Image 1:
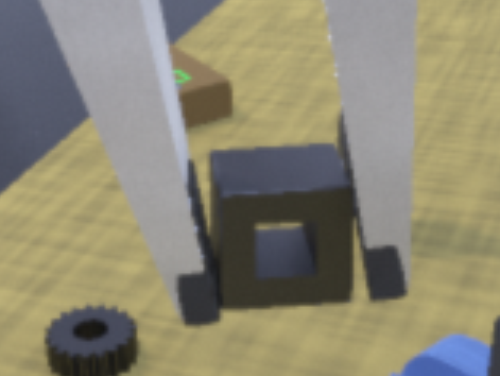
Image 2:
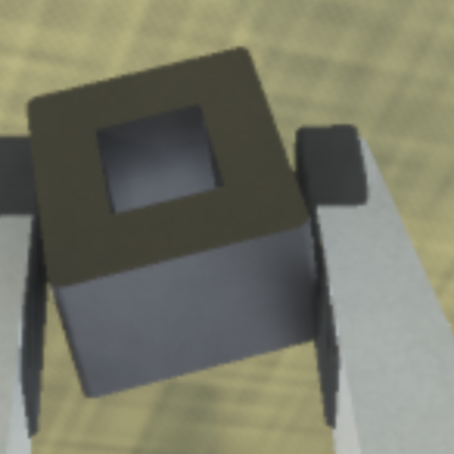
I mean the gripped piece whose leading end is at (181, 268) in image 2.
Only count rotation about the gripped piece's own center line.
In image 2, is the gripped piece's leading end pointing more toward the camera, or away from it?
away
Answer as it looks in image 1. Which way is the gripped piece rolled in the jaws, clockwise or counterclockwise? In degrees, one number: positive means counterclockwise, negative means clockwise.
-10
